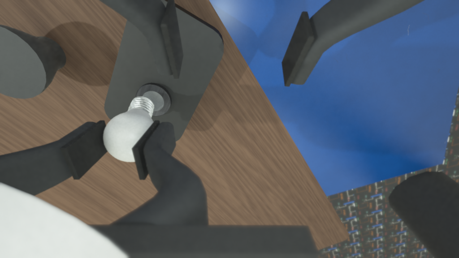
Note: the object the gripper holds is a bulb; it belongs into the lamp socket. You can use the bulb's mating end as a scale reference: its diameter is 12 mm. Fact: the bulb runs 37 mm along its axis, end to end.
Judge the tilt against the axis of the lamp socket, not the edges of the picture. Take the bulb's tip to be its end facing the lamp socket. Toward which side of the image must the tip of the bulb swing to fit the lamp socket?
Right
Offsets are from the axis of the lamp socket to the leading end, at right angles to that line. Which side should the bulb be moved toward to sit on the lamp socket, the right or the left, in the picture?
right
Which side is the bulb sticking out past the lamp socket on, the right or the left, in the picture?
left
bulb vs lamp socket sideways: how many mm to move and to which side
3.5 mm, right
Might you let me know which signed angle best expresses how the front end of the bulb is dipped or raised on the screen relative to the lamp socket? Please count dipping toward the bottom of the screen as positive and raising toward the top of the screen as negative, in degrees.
-10.7°
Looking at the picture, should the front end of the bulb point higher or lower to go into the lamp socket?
lower
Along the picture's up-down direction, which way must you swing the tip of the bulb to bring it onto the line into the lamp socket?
Downward
